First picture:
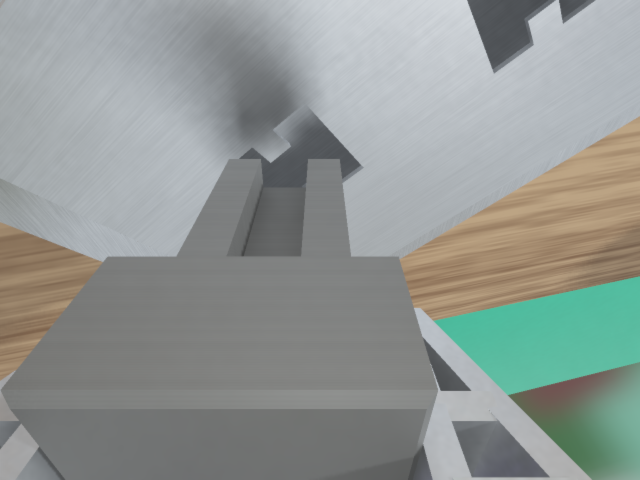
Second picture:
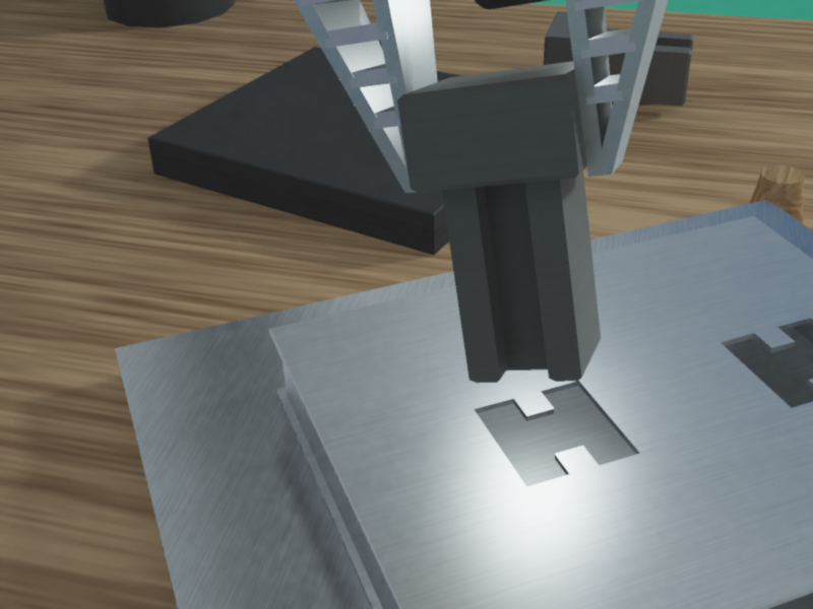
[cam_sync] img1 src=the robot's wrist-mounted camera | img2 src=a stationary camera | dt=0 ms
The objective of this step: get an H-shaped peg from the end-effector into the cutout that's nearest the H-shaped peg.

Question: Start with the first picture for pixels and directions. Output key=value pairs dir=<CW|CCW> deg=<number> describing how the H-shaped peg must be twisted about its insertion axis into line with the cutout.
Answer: dir=CCW deg=39
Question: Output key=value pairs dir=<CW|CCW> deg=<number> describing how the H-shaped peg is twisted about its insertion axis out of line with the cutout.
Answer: dir=CW deg=39
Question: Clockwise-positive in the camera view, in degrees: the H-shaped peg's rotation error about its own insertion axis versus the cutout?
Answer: 39°
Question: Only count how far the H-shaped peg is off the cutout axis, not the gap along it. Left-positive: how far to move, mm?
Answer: -5 mm
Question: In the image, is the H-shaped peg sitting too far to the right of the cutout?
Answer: No
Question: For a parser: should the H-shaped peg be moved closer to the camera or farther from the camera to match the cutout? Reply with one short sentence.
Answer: It should be moved farther from the camera.
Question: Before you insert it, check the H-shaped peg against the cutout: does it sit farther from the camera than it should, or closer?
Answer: Closer
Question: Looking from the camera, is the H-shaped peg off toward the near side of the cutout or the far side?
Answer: Near side
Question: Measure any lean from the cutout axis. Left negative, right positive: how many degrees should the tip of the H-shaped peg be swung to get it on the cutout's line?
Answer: -10°
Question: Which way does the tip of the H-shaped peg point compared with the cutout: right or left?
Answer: Right
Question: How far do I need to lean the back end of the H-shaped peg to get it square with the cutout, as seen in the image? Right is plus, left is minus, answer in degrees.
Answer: 10°
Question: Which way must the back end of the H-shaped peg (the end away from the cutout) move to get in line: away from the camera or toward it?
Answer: Away from the camera
